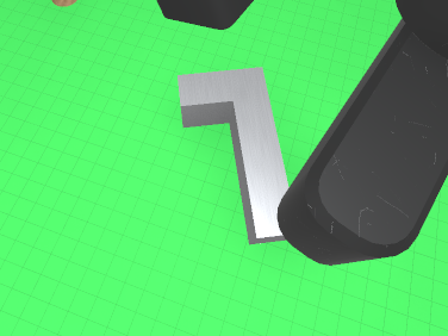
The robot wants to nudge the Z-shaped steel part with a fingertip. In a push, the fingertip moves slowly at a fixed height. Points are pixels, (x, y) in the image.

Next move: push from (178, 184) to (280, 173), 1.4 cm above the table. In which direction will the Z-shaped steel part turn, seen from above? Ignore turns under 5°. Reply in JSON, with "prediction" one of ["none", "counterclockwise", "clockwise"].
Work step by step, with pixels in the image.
In the image, it goes mostly right.
The center of mass is at (255, 153).
The push's line passes below the center of mass.
Pushing right, below the center of mass, turns it counterclockwise.
Answer: {"prediction": "counterclockwise"}
